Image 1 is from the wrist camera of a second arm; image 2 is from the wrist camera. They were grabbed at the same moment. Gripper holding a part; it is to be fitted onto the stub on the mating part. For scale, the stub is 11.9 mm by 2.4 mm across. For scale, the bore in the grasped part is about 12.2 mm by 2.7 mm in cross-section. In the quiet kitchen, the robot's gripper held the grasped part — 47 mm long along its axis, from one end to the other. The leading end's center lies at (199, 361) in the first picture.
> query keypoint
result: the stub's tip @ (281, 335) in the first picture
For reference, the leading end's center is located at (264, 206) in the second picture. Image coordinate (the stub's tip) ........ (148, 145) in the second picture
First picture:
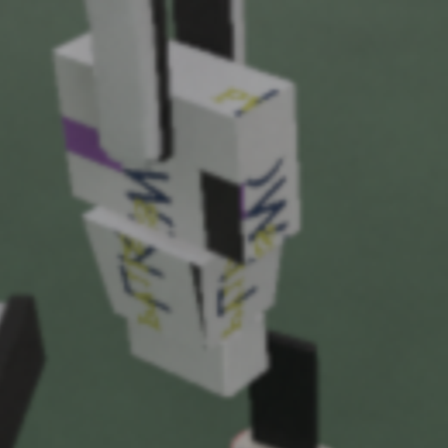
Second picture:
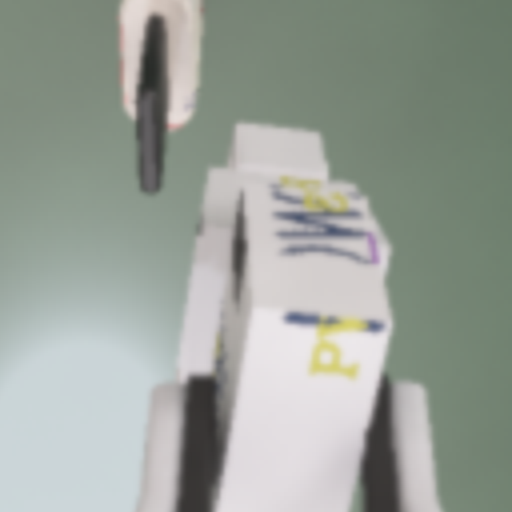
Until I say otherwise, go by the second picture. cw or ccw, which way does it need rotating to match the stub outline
ccw
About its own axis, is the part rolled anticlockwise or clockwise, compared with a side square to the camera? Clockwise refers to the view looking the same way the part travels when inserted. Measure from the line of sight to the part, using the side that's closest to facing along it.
Clockwise
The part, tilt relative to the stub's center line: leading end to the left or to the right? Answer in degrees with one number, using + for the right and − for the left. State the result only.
-3
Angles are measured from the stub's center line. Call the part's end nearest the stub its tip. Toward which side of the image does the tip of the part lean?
Left
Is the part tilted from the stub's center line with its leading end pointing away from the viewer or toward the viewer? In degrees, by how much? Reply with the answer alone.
0°
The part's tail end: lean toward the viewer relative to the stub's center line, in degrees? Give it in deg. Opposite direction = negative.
0
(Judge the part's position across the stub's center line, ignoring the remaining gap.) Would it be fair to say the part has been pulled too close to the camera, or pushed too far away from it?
pushed
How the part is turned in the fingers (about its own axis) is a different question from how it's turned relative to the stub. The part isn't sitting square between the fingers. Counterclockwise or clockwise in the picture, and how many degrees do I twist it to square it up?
Counterclockwise, 9°
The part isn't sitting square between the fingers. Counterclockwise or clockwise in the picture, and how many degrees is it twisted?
Clockwise, 9°
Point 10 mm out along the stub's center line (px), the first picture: (280, 278)
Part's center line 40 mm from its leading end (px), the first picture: (176, 117)
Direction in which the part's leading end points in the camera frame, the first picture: [-0.03, 0.80, 0.60]
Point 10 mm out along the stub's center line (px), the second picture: (143, 190)
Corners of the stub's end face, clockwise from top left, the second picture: (140, 99), (151, 99), (156, 191), (144, 191)
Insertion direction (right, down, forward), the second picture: [-0.01, -0.59, 0.81]
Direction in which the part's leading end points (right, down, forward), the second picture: [-0.06, -0.58, 0.81]
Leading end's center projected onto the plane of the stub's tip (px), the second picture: (264, 204)
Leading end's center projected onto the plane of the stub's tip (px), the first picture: (199, 363)
